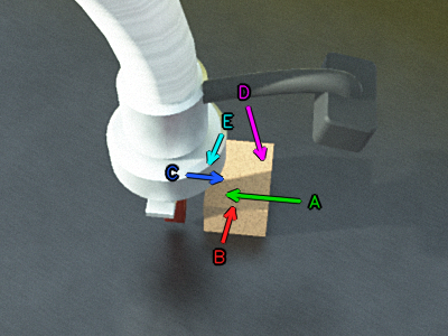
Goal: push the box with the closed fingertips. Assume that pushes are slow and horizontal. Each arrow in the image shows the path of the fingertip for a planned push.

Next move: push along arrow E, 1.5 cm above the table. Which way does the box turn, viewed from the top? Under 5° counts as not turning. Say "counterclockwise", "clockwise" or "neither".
counterclockwise
